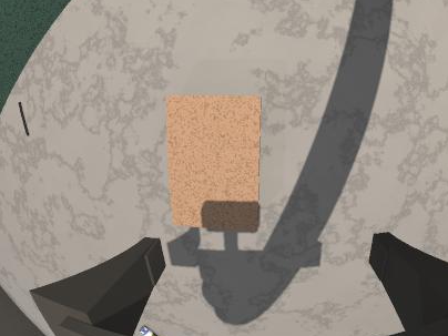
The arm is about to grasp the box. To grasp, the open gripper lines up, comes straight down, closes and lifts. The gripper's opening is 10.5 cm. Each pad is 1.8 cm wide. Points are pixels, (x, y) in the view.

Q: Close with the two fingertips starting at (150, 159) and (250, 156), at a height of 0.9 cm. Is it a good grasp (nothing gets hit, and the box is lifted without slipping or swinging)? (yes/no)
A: no
